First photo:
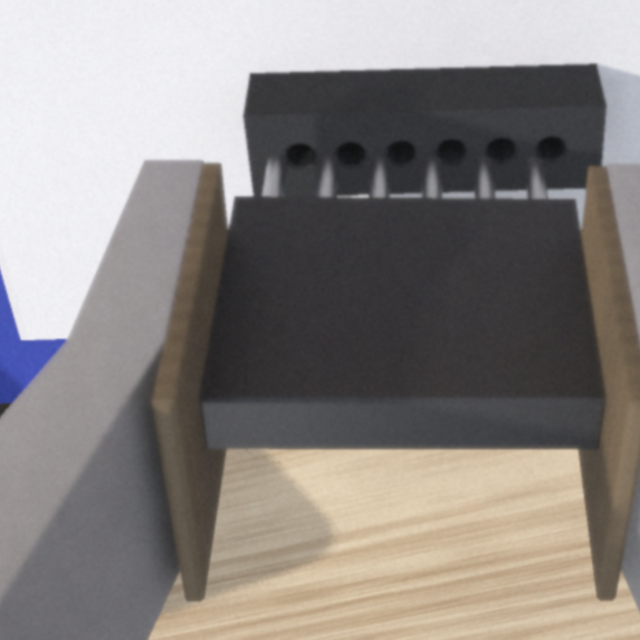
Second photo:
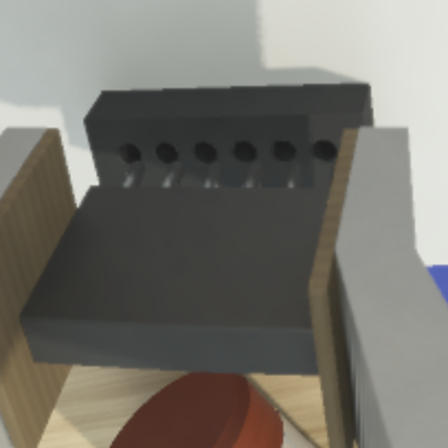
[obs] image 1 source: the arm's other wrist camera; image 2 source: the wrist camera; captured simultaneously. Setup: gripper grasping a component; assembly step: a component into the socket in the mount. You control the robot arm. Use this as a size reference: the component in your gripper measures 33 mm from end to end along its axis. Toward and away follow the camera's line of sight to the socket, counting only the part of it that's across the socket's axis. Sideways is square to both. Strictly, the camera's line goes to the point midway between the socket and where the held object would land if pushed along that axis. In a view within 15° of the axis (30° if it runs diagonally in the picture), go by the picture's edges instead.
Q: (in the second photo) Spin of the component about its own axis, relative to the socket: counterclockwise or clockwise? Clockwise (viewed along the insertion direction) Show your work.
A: Across its leading end, its midline runs from [133, 168] to [344, 169]
Matched to the socket, that would run from [134, 171] to [344, 166]
So it's rolled about 2° clockwise
So: Clockwise

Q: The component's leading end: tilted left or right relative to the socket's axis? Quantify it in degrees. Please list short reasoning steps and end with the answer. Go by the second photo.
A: Leading end at [236, 168]
30 mm back along its center line: [178, 330]
If it were straight, that would be at [174, 332]
The difference has a component of 2.9 px right
At about 10.06 px/mm, that's 2.9 / 10.06 = 0.3 mm
Its rear end leans asin(0.3 / 30) = 1° that way, so its leading end points left
So: 1° left

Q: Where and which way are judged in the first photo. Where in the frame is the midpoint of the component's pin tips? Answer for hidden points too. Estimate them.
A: [406, 163]

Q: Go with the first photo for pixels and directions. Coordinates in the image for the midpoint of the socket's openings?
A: [426, 153]

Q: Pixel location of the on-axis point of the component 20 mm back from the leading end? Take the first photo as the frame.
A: [404, 307]

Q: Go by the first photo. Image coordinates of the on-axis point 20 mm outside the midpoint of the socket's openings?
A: [431, 291]

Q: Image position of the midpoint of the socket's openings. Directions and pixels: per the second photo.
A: [224, 153]

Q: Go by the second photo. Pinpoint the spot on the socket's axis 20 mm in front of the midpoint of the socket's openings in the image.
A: [183, 251]

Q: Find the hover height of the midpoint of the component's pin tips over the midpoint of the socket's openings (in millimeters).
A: 2.4

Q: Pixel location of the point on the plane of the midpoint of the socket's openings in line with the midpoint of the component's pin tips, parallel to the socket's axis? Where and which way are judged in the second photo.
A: [240, 158]

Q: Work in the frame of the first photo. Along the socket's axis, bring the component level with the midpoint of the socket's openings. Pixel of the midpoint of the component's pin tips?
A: [405, 148]
